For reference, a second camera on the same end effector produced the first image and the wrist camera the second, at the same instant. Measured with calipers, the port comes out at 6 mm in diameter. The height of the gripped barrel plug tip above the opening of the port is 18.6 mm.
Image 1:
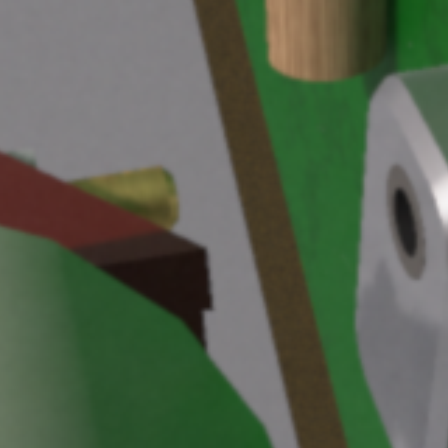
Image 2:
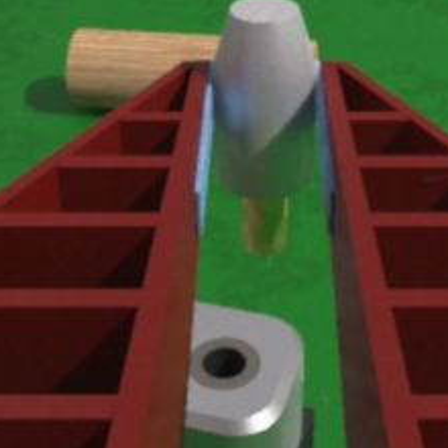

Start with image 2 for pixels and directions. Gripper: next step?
Move the gripped barrel plug 5.4 mm left and 0.8 mm closer to the camera. Then push it straight in.
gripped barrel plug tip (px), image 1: (175, 196)
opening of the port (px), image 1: (405, 222)
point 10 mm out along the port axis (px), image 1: (285, 241)
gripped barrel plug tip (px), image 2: (264, 246)
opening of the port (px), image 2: (224, 363)
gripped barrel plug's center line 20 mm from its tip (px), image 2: (264, 107)
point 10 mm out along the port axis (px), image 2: (222, 304)
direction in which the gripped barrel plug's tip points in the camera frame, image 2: [0.00, 0.90, 0.44]
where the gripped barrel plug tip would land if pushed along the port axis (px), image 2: (264, 358)
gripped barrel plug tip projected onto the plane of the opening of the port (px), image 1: (400, 159)
